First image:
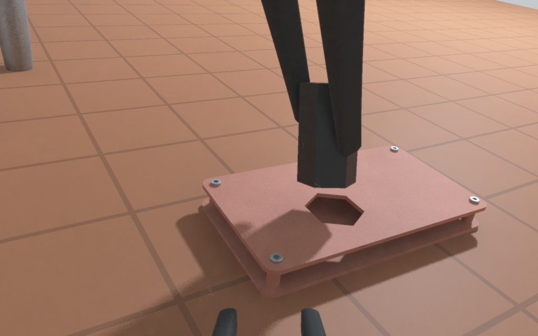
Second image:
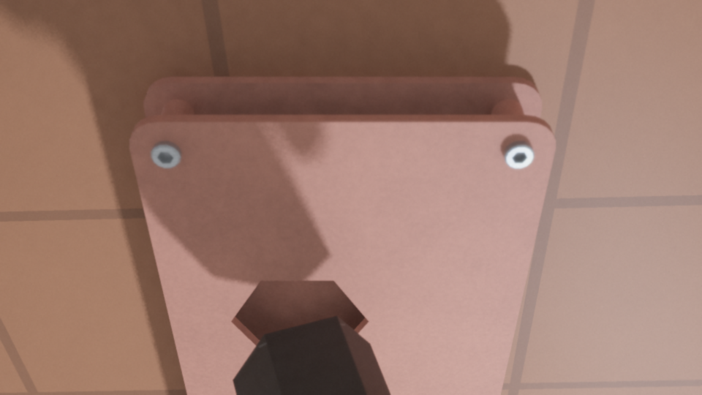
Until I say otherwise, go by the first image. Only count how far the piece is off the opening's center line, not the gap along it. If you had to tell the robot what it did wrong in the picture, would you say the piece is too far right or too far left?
I'd say it's too far left.
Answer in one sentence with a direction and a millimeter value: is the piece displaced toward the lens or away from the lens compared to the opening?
It is displaced 3.0 mm toward the lens.
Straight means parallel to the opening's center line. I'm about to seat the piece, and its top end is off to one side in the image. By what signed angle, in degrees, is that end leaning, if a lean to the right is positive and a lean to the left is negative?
-9°
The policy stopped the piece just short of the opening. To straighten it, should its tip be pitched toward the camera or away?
Its tip should be pitched away from the camera.
